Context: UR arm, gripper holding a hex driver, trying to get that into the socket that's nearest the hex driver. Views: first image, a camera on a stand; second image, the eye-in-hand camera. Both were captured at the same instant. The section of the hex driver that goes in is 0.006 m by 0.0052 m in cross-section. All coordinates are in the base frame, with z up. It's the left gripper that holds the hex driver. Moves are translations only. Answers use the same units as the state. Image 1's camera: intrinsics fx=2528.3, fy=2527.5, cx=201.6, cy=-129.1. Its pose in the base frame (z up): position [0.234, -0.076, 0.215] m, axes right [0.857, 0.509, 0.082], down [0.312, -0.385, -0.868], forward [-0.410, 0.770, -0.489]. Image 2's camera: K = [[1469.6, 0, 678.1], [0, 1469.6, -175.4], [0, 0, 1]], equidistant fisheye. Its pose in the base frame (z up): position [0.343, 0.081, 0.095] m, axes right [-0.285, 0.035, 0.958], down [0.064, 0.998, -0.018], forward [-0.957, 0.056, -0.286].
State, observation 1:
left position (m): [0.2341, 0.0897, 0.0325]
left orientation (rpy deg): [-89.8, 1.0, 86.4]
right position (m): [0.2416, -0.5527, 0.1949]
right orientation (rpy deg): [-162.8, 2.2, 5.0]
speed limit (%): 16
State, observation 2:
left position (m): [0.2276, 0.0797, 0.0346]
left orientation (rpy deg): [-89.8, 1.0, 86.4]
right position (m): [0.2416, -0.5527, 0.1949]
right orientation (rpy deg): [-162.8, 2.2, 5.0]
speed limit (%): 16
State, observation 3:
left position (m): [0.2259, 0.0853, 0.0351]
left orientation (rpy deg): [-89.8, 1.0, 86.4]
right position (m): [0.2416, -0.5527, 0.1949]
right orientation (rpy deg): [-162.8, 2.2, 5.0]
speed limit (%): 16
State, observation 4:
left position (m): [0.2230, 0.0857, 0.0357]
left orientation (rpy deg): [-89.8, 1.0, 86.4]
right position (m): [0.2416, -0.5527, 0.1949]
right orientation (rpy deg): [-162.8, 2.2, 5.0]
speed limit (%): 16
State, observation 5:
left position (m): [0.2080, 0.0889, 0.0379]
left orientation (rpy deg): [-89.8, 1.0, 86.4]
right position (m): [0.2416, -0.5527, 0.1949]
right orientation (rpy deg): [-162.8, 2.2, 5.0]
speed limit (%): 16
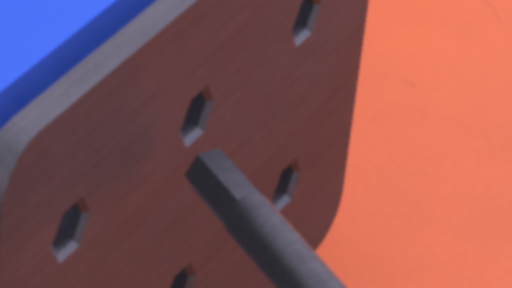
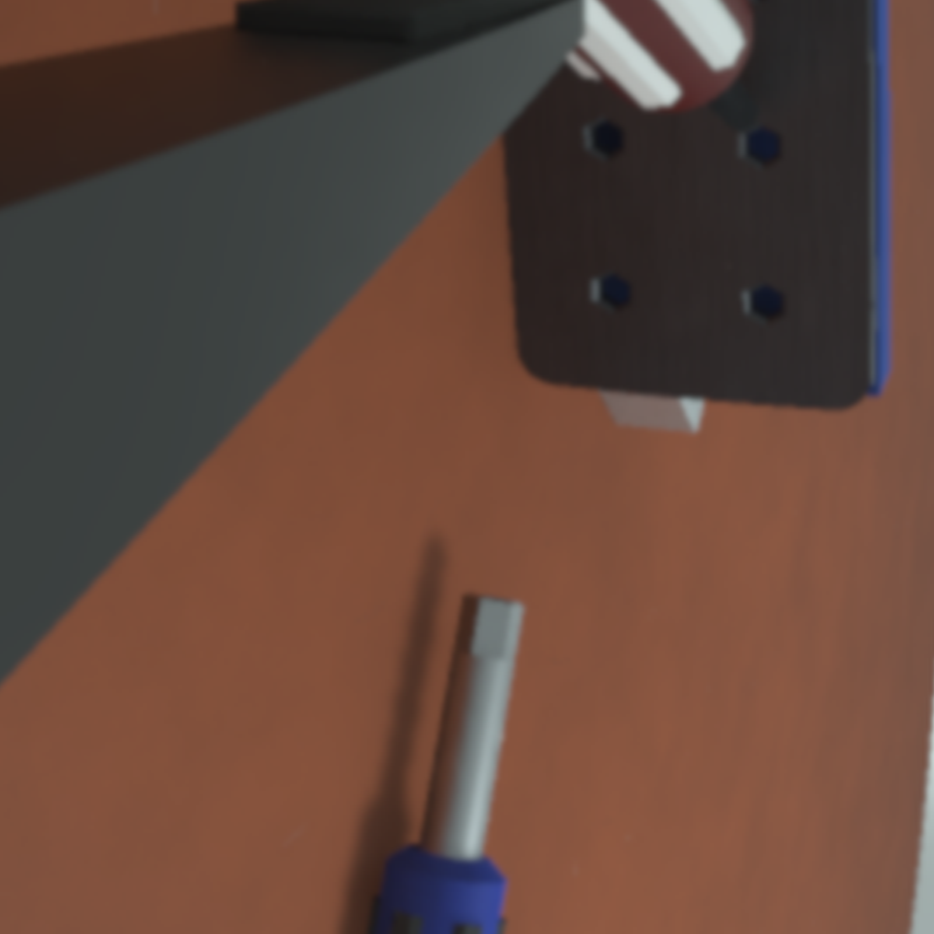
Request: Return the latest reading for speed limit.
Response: 16%

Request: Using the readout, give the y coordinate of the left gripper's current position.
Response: 0.0889

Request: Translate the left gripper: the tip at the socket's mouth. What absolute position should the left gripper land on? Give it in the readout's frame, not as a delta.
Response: [0.2030, 0.0953, 0.0395]
